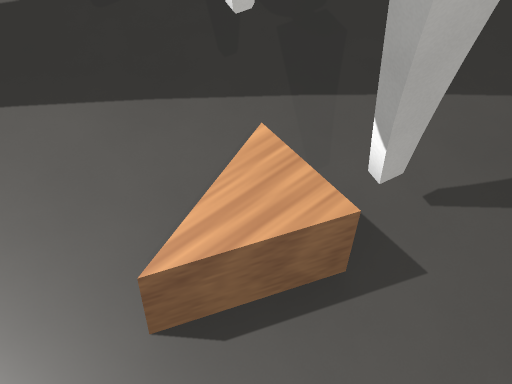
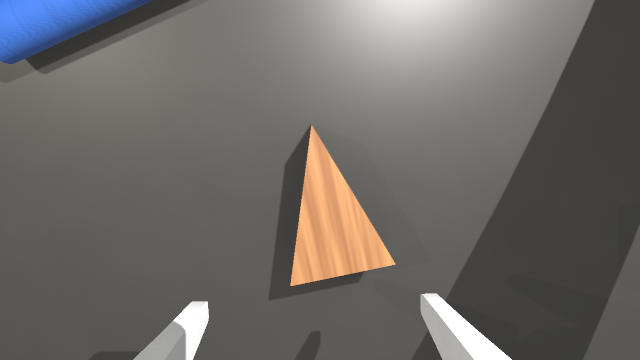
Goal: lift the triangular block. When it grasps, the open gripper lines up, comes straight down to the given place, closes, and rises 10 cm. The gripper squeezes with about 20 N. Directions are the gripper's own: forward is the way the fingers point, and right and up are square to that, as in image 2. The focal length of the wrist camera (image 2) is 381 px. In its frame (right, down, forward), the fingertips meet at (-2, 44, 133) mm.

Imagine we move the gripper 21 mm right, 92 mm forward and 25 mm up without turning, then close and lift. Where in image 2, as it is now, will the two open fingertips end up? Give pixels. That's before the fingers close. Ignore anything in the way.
(284, 187) and (412, 183)

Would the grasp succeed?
Yes.
